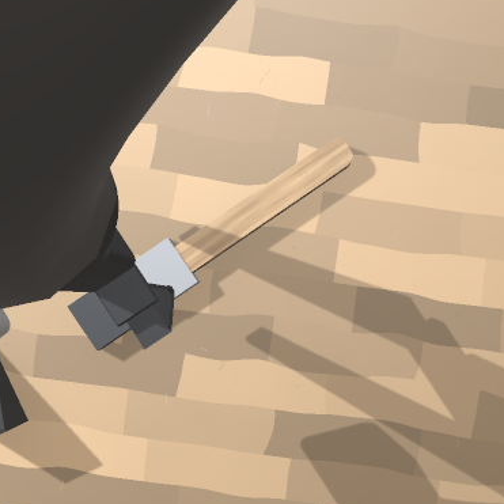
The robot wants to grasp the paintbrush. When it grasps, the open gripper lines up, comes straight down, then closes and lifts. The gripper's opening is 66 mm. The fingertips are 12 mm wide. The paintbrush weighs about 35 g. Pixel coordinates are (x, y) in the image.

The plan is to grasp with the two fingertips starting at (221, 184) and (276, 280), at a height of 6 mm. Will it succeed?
Yes
